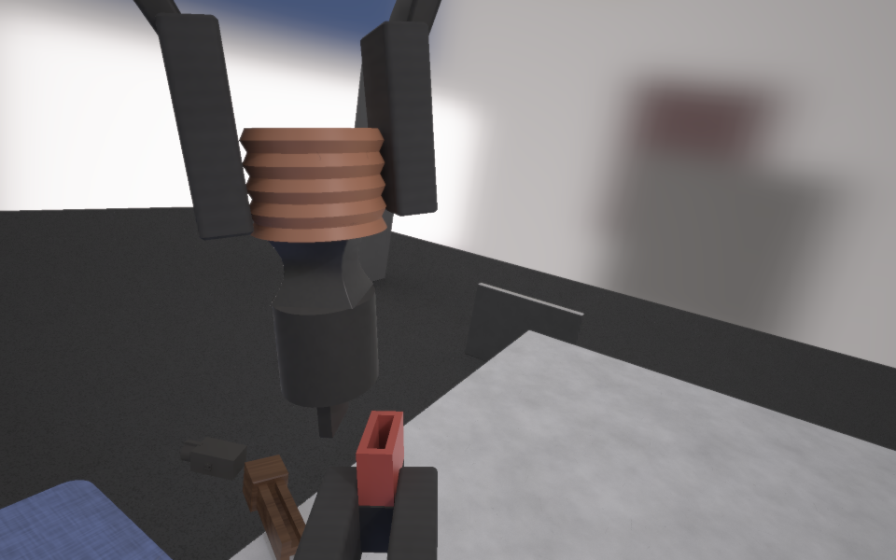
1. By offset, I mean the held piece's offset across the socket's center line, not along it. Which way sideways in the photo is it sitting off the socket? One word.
left
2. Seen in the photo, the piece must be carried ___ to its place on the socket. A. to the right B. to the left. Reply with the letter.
A
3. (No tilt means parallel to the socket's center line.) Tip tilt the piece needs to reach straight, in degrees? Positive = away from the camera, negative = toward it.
-2°
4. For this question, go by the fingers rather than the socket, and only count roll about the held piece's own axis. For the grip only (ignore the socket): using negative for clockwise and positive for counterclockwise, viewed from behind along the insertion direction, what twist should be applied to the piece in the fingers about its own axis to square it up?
29°
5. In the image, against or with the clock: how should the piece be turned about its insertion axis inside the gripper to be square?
against the clock
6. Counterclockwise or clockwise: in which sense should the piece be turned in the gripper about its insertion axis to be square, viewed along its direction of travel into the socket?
Counterclockwise
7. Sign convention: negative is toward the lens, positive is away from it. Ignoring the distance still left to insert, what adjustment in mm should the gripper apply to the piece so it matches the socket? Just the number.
-4.8
